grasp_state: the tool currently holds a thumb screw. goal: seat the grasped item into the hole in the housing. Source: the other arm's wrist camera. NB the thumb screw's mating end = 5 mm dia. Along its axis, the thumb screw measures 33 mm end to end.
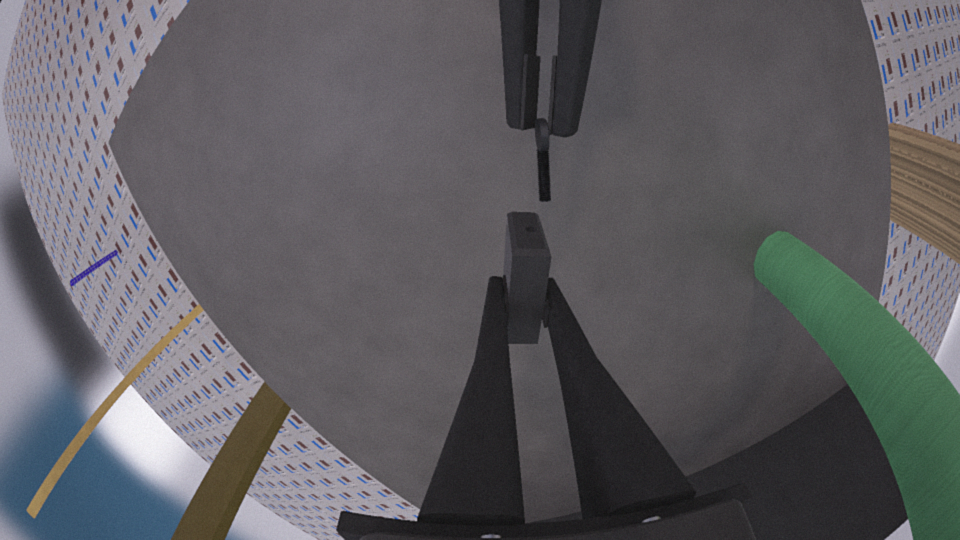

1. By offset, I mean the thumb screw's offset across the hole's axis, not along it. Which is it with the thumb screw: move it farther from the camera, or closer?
Move it farther from the camera, 7.4 mm.
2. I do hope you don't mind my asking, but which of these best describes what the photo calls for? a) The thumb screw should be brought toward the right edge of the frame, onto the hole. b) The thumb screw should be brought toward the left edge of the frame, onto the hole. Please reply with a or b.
b
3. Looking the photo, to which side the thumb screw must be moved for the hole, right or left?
Left
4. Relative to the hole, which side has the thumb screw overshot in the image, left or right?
Right
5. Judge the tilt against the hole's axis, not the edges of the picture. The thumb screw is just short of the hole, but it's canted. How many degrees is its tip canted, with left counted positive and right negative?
-8°
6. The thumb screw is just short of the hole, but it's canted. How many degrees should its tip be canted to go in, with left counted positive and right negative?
+8°
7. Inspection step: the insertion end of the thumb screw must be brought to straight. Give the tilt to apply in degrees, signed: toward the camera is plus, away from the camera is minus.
-4°
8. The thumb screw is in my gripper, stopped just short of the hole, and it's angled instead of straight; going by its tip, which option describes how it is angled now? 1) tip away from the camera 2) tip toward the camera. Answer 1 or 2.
2
